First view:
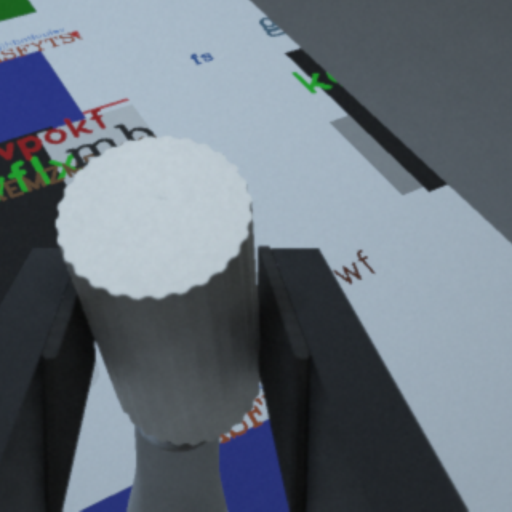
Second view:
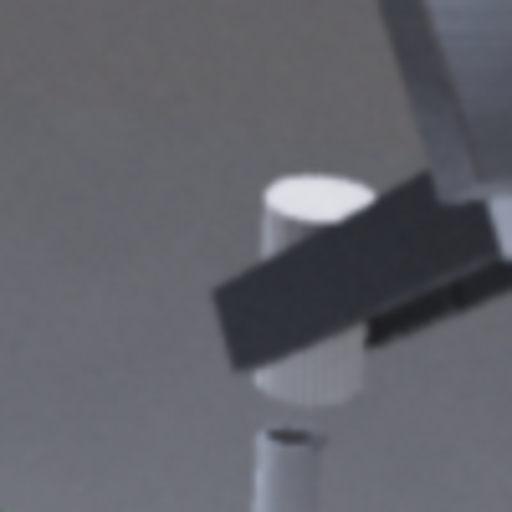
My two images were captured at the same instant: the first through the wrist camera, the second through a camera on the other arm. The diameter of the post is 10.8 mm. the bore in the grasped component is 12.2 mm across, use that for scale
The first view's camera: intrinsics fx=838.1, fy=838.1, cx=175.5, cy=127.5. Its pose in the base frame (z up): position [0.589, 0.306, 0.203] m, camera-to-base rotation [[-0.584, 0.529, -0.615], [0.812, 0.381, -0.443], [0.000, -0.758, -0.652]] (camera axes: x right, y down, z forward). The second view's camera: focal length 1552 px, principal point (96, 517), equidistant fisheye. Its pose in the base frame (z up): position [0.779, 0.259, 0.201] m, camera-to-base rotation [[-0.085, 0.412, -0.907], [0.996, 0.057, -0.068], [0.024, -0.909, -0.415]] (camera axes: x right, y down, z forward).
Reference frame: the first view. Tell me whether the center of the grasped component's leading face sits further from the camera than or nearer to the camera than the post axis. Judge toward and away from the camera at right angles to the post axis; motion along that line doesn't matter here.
nearer

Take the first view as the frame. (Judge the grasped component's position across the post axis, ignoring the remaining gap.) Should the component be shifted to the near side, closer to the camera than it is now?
No

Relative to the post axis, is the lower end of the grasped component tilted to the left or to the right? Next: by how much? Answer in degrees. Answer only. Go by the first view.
6° right

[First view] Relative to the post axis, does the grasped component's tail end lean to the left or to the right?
left

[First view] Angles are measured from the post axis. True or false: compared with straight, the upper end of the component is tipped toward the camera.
True
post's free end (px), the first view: (177, 409)
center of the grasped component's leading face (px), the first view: (187, 370)
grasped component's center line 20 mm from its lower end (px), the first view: (168, 279)
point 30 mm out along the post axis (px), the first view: (177, 245)
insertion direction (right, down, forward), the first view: [0.00, 0.76, 0.65]
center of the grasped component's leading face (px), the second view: (307, 379)
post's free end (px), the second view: (293, 436)
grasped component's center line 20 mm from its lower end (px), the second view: (316, 266)
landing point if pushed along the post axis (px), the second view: (302, 437)
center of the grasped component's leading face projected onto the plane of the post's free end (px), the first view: (187, 417)
